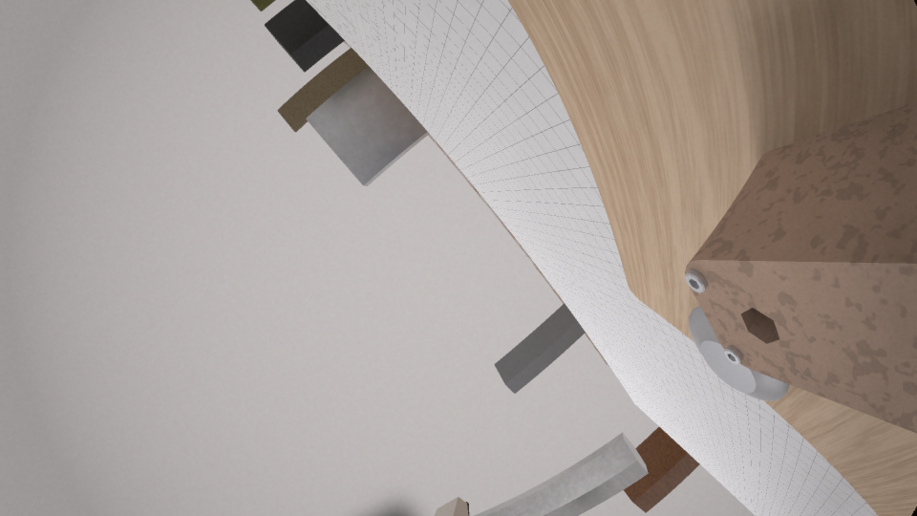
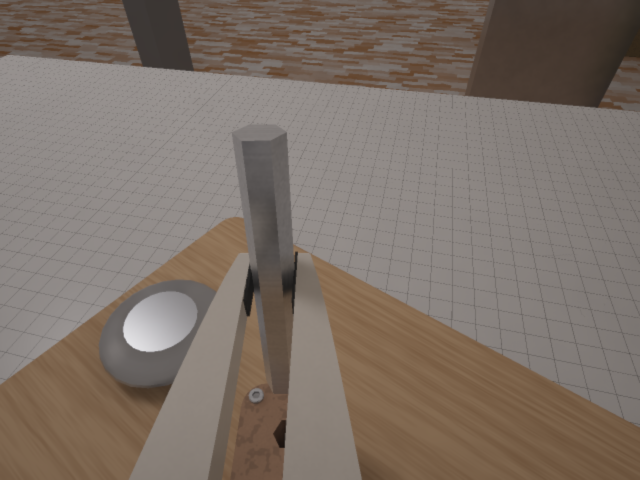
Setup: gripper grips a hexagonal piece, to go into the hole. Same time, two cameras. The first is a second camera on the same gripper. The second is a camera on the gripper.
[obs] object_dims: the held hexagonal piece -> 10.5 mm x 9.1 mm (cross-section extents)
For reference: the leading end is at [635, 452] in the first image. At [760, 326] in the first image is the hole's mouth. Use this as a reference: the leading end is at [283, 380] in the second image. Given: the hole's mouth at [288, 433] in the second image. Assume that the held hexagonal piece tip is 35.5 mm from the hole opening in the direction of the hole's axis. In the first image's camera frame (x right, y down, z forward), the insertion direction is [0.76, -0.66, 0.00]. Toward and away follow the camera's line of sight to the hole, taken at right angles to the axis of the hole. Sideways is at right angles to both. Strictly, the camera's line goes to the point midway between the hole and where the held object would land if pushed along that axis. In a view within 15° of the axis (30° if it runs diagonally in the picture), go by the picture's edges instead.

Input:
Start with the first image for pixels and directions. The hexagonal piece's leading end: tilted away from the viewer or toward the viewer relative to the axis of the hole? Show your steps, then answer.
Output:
If it were straight, the hexagonal piece would be seen about 89° from end-on
It's seen about 96° from end-on
Its tail end leans 96 - 89 = 7° away from the viewer, so its leading end points toward the viewer
=> Toward
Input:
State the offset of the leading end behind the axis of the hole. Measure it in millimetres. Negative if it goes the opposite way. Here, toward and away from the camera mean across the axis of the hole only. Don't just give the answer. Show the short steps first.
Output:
The first image: leading end at [635, 452], hole at [760, 326]
The second image: leading end at [283, 380], hole at [288, 433]
Let g be the gap along the axis, d the offset away from the first image's camera, and s the offset downward in the first image
s ≈ -2.7 mm
In the first image it looks 31.9 mm out along the axis: 0.88 g + 0.48 d + 0.01 s = 31.9
In the second image it looks 14.5 mm out along the axis: 0.34 g + 0.78 d - 0.53 s = 14.5
Solving: g = 35.6 mm, d = 1.2 mm
=> 1.2
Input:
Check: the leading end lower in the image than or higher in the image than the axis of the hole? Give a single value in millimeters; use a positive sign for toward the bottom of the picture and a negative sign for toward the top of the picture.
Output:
-2.7
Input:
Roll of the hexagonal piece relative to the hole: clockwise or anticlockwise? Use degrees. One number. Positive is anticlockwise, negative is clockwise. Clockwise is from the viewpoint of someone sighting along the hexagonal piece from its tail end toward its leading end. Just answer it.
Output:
0
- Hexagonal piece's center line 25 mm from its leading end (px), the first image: [529, 514]
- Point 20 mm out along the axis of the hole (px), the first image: [702, 402]
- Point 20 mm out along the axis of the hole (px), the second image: [284, 411]
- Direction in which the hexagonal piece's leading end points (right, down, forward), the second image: [0.01, 0.82, 0.58]
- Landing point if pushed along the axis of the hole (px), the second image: [290, 425]
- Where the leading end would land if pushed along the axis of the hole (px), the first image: [749, 322]
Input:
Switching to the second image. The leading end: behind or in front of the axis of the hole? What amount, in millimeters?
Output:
Behind, 2.8 mm
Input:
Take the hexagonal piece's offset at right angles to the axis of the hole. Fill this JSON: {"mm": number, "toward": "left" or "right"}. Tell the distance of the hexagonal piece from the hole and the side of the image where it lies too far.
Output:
{"mm": 1.3, "toward": "right"}
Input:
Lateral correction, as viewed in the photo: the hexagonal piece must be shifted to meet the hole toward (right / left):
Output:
Left
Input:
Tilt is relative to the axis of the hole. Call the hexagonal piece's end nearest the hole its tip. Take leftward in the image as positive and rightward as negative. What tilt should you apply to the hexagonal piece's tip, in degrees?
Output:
-2°
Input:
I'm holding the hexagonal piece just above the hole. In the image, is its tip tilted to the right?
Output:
No
